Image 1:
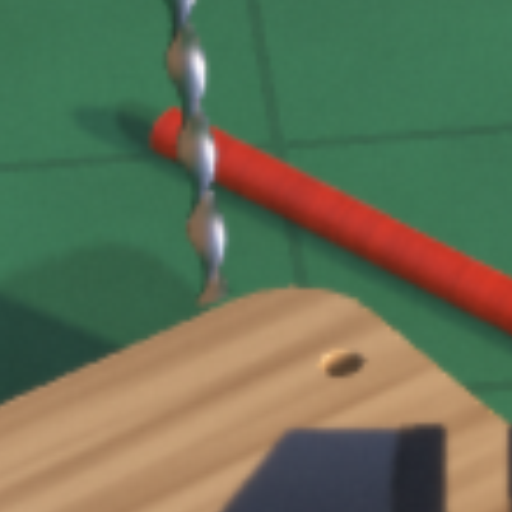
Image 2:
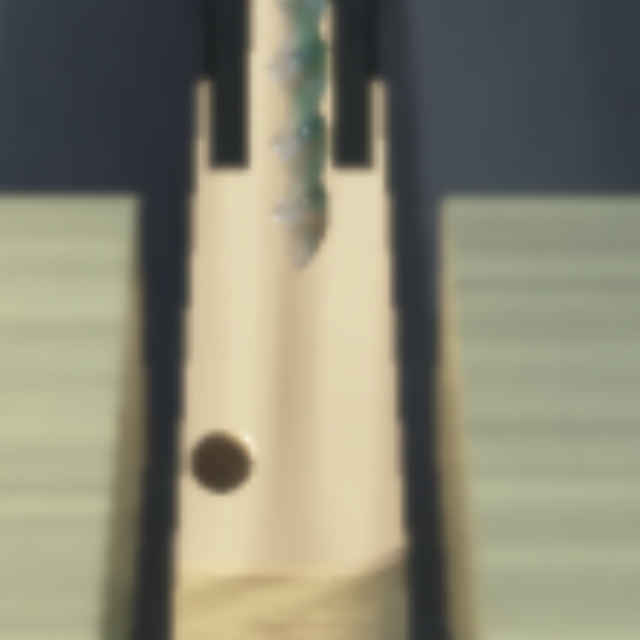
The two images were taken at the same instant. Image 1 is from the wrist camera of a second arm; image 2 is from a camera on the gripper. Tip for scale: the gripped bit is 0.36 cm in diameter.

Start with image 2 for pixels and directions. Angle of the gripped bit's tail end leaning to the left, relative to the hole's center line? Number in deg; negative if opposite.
0.8

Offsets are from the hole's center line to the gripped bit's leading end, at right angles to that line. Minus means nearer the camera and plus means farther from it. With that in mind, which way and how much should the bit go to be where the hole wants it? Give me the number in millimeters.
-10.0 mm

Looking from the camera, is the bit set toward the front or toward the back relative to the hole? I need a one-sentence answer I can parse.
It is set toward the back.

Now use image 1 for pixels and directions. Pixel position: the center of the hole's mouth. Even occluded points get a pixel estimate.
(342, 362)

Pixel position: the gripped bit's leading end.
(213, 296)

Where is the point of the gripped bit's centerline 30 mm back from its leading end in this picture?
(180, 24)

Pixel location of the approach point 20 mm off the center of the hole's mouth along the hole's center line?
(320, 193)

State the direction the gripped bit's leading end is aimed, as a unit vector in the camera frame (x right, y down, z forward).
[0.05, 0.82, 0.56]

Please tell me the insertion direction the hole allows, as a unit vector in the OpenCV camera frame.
[0.07, 0.82, 0.57]

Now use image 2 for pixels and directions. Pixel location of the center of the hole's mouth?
(222, 461)

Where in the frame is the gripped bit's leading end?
(301, 244)

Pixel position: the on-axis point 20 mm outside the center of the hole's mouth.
(215, 327)

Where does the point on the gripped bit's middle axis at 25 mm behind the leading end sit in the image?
(296, 49)

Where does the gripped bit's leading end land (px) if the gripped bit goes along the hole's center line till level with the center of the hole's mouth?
(300, 315)

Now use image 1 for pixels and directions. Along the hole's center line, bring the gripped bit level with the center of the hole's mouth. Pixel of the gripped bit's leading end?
(227, 383)
